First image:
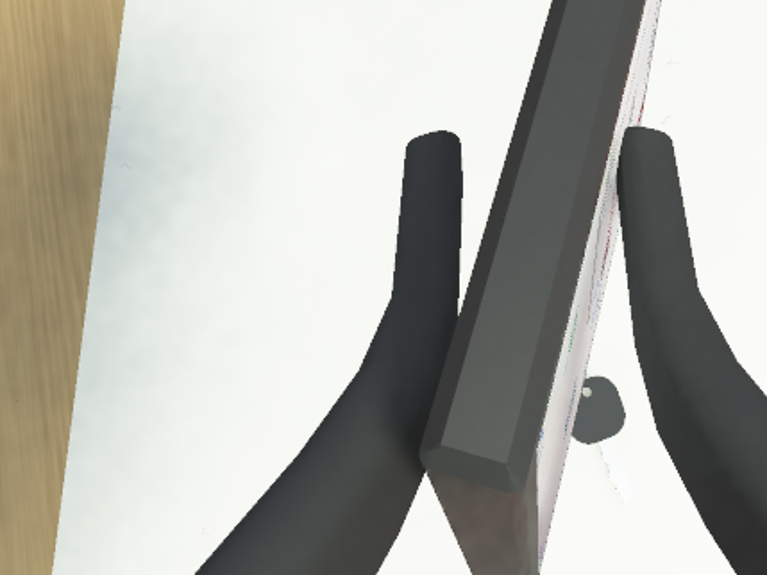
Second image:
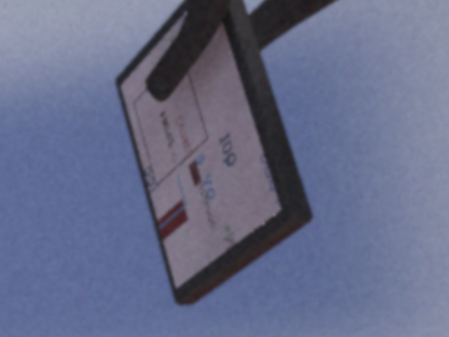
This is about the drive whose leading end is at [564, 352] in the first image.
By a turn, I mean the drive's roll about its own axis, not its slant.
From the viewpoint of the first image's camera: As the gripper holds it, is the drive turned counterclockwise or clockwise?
clockwise
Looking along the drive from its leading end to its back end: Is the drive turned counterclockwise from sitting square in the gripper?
yes
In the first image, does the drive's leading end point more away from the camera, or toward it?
away
